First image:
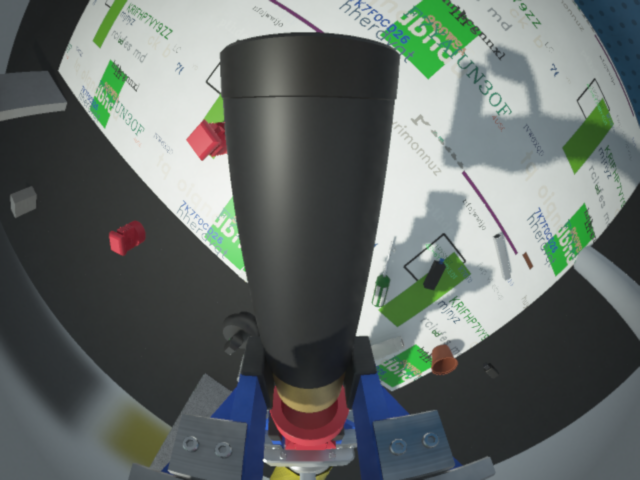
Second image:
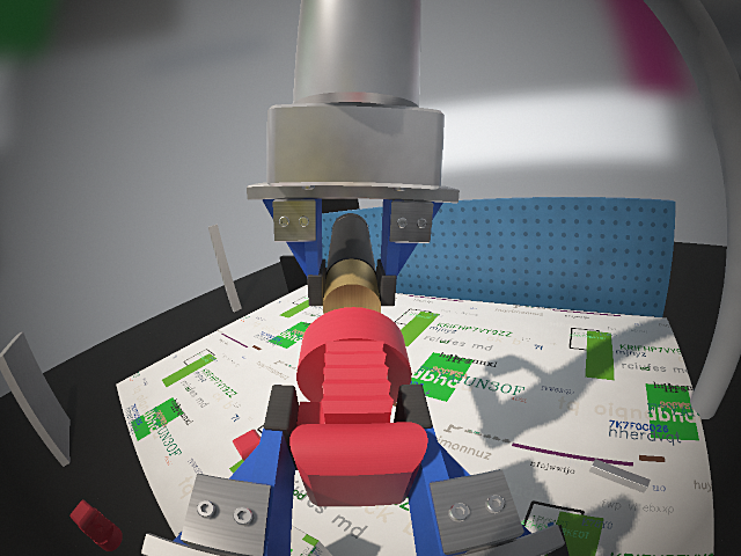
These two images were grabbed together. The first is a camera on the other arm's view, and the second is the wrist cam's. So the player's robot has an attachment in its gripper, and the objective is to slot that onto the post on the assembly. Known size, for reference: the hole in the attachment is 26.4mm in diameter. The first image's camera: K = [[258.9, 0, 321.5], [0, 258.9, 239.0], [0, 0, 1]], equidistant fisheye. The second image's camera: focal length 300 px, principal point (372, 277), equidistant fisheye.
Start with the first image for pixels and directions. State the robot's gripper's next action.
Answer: It's lined up and straight, so guide it straight on.
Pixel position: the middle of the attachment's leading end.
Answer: (309, 403)
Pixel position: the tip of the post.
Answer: (309, 382)
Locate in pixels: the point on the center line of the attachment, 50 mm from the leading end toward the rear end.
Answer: (310, 427)
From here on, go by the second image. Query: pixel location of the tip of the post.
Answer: (351, 309)
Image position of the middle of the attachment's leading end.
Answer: (353, 349)
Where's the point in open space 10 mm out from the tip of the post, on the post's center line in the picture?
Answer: (352, 323)
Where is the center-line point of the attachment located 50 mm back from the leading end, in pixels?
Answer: (359, 481)
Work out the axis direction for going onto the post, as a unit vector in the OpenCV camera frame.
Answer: [-0.07, -0.48, 0.88]
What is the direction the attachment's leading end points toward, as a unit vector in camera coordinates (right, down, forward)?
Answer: [-0.07, -0.48, 0.88]
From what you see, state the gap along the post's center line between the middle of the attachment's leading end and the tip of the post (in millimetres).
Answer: 25.2 mm
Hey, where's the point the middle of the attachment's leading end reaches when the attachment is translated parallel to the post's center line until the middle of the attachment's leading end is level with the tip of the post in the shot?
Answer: (351, 309)
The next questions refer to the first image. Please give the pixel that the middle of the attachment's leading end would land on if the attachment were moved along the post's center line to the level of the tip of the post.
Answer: (309, 382)
